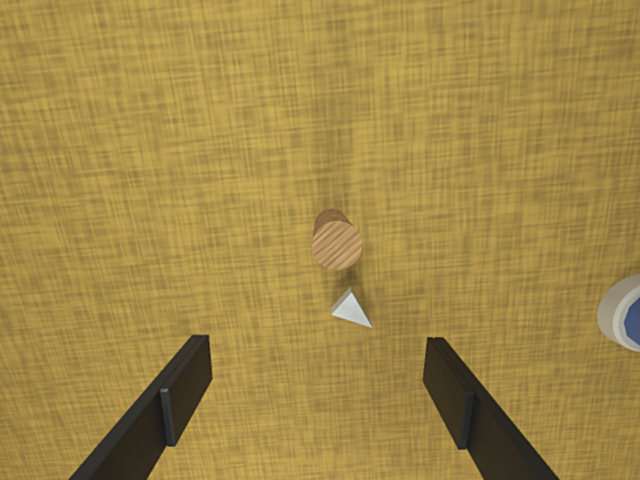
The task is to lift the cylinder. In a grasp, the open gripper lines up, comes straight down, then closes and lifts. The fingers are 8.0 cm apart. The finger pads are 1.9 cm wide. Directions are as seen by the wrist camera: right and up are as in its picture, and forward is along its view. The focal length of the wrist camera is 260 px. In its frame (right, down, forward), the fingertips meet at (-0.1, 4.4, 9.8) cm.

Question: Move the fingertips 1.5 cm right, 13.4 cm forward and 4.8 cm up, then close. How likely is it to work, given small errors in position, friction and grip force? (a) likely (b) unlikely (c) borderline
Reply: a

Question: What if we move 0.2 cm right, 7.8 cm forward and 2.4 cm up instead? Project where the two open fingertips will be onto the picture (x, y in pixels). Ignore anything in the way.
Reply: (262, 268) and (381, 270)
